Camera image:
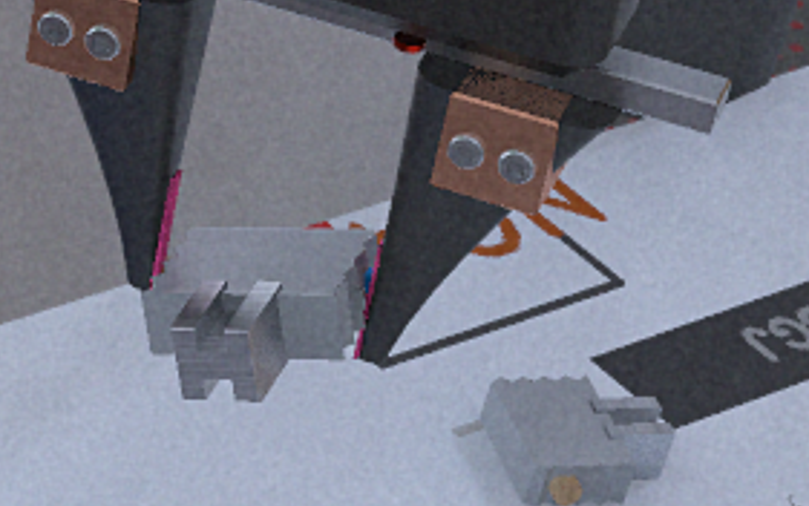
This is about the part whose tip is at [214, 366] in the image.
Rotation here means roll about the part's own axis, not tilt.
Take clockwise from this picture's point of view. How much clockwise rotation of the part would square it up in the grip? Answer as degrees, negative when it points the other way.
19
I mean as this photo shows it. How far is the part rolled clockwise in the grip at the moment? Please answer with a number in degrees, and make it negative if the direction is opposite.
-19
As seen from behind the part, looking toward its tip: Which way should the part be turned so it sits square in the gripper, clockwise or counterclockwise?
Counterclockwise
